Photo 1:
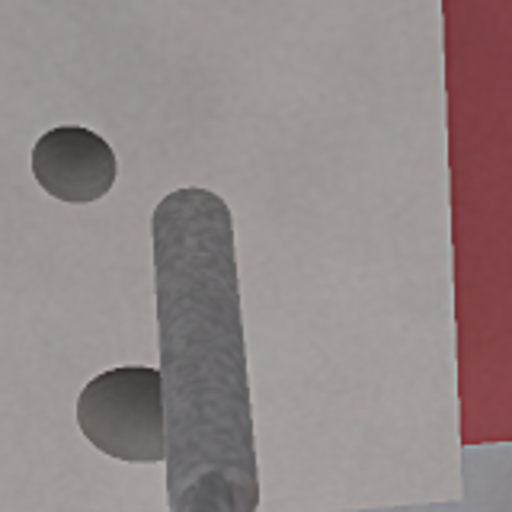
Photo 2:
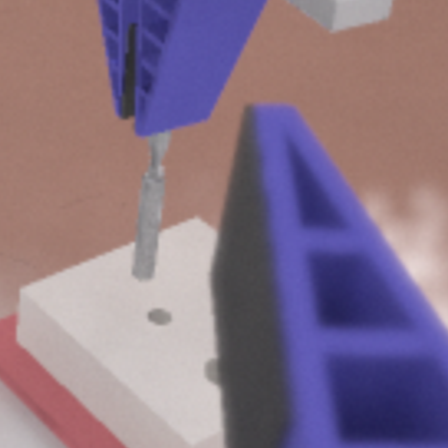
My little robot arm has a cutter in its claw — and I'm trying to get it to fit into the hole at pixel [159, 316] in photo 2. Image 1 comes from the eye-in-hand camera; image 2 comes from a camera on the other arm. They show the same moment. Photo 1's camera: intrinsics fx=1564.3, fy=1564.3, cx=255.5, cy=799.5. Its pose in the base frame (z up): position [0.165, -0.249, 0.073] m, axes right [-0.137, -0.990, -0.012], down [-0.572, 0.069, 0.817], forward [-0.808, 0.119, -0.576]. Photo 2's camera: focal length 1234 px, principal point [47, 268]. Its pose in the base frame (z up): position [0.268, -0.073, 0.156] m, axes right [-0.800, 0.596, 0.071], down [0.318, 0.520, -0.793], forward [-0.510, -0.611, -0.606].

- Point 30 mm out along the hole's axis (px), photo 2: [177, 209]
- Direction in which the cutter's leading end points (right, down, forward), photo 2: [-0.05, 0.84, 0.54]

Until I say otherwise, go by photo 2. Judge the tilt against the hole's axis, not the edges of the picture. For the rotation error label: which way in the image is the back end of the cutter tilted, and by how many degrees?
Left, 2°

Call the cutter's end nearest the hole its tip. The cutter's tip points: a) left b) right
b
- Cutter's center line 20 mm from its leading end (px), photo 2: [151, 200]
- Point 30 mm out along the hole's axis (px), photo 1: [33, 467]
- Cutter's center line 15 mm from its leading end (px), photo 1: [203, 370]
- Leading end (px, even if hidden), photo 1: [191, 217]
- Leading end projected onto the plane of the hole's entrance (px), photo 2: [139, 296]
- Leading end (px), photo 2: [143, 275]

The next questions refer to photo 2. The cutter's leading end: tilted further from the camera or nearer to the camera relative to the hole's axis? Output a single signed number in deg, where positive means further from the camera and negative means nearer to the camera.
-5

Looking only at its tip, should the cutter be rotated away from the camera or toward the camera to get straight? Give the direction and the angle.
Away from the camera, 5°
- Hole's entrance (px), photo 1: [74, 165]

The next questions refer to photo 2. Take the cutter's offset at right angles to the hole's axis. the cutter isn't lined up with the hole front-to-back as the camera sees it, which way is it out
back, away from the camera

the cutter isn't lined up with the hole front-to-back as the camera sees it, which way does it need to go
forward, toward the camera
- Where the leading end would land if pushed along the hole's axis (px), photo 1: [194, 163]
